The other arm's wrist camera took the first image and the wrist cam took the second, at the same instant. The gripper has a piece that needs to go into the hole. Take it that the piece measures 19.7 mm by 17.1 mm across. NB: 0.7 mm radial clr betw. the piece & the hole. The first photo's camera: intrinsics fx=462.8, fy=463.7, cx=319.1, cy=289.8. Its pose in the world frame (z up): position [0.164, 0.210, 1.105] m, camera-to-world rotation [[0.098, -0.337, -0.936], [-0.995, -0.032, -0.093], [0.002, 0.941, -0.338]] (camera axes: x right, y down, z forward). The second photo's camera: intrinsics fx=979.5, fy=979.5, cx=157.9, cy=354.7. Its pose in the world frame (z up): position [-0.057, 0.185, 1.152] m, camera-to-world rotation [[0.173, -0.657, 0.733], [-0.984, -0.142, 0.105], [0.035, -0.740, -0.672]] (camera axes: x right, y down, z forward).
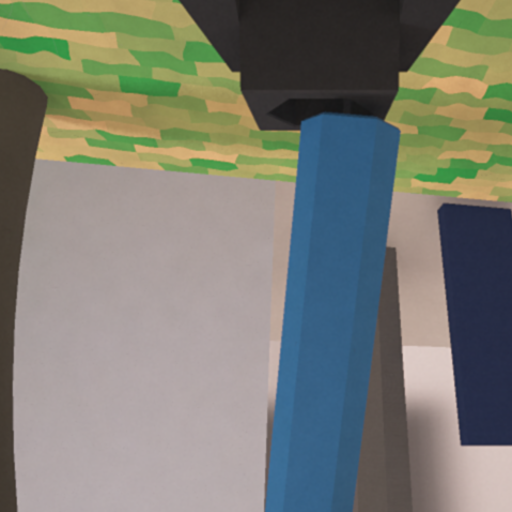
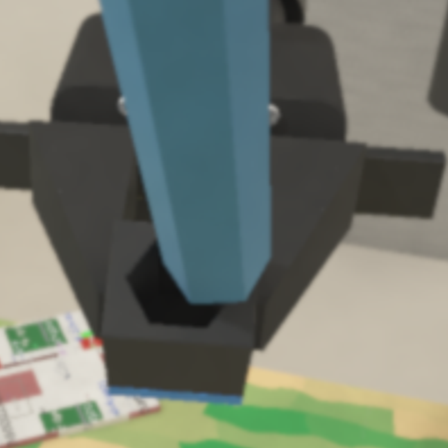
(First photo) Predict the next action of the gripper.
Swing the piece's rear end 6° right and 5° to the near side, pivoting on its tip. Turn it 5° clockwise, as seen from its rear end. Move the piece 6.3 mm left and 3.2 mm to the far side. Then push it straight in.
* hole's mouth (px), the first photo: [319, 114]
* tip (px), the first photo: [351, 123]
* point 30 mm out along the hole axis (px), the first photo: [319, 261]
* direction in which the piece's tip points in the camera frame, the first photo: [0.10, -0.98, -0.16]
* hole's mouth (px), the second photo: [182, 281]
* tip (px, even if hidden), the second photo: [217, 260]
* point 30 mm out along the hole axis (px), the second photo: [186, 192]
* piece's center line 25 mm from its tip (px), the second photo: [208, 196]
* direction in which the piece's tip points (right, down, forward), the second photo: [0.11, 0.33, 0.94]
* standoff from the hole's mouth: 2.8 mm
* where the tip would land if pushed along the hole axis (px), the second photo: [216, 268]
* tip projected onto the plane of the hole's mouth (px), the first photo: [351, 109]
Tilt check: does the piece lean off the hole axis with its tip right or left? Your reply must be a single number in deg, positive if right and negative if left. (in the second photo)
6
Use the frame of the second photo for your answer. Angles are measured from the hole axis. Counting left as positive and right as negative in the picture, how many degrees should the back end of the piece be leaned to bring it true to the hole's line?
-6°
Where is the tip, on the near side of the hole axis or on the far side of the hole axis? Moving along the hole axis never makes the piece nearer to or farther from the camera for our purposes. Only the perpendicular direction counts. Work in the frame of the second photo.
far side
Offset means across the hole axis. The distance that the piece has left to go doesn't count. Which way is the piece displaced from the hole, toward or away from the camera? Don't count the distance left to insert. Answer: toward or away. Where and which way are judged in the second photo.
away
